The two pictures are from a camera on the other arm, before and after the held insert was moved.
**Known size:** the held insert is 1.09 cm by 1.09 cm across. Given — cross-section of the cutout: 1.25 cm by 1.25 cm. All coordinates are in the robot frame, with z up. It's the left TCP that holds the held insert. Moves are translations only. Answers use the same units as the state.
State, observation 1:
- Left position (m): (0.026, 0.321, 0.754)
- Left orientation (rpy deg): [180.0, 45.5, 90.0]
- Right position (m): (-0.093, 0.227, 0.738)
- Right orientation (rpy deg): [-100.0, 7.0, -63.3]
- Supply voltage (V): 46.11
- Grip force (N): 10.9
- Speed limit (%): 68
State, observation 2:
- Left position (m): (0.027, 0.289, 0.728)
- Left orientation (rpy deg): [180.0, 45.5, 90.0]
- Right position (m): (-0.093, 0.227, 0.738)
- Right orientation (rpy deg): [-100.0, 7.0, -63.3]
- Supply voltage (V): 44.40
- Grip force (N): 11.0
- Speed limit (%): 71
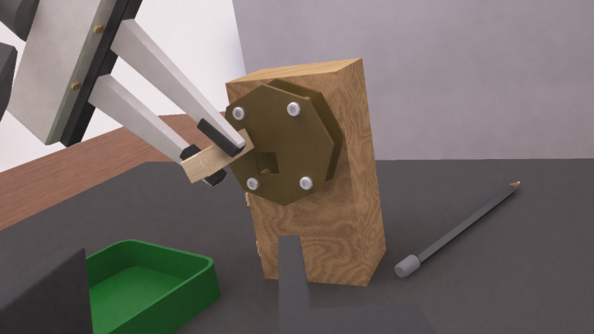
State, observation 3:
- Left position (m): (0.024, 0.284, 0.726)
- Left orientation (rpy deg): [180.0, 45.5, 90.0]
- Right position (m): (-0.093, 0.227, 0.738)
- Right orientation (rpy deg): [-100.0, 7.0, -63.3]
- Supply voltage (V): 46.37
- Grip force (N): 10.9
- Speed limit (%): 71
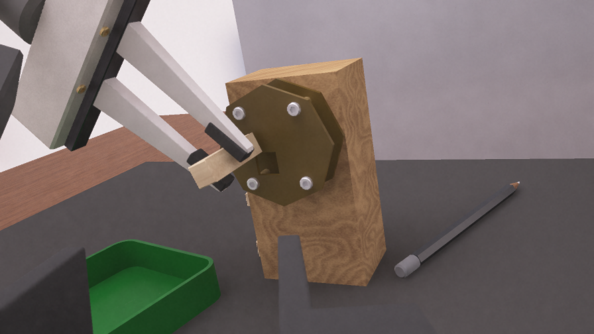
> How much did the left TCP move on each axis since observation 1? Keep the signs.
(-0.002, -0.037, -0.028)
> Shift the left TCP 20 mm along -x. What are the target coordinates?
(0.004, 0.284, 0.726)
